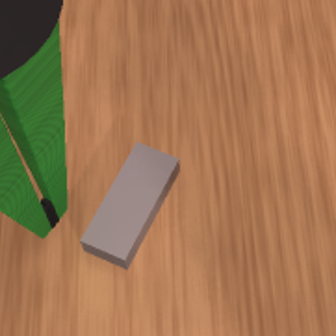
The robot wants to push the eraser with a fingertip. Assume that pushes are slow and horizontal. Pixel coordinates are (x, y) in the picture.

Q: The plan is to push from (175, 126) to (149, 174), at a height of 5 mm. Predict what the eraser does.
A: It slides along with almost no turn.
